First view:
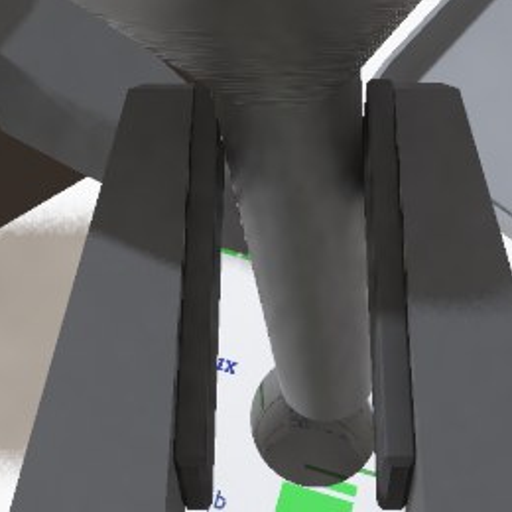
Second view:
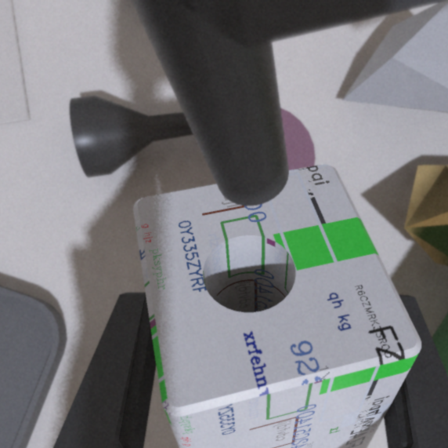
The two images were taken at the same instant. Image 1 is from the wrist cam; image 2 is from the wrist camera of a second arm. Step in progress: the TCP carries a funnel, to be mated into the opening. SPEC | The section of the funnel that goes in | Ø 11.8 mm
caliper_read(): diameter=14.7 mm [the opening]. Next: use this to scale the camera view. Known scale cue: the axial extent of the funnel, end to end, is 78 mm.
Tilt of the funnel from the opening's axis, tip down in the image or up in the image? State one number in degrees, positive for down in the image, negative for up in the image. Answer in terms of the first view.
13

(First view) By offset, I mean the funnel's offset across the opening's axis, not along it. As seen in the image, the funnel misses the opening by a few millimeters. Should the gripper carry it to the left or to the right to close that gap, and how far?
To the left, 0.9 mm

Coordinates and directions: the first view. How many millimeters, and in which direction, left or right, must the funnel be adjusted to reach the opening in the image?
0.9 mm, left

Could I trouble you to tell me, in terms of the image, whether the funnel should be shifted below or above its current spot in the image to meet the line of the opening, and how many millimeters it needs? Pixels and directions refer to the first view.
Above, 1.3 mm

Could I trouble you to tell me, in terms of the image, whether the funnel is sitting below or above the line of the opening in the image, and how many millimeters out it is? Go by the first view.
Below, 1.3 mm

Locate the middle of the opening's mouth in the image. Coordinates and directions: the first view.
(315, 418)

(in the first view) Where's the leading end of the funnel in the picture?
(326, 376)

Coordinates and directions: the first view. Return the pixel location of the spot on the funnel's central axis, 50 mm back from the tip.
(278, 24)

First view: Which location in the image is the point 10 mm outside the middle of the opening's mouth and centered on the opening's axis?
(316, 392)

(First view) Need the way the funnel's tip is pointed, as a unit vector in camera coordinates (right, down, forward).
[0.10, 0.75, 0.66]

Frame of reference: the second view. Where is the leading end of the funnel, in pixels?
(252, 174)

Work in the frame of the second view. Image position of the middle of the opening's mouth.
(249, 271)

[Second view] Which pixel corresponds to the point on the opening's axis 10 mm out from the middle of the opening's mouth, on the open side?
(248, 232)

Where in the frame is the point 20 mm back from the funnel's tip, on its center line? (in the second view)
(218, 58)

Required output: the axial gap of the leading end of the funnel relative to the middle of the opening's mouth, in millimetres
20.3 mm

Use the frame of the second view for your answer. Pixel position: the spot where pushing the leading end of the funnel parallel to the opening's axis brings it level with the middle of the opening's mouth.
(253, 264)

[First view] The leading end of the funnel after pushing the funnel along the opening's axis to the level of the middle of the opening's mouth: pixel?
(323, 430)
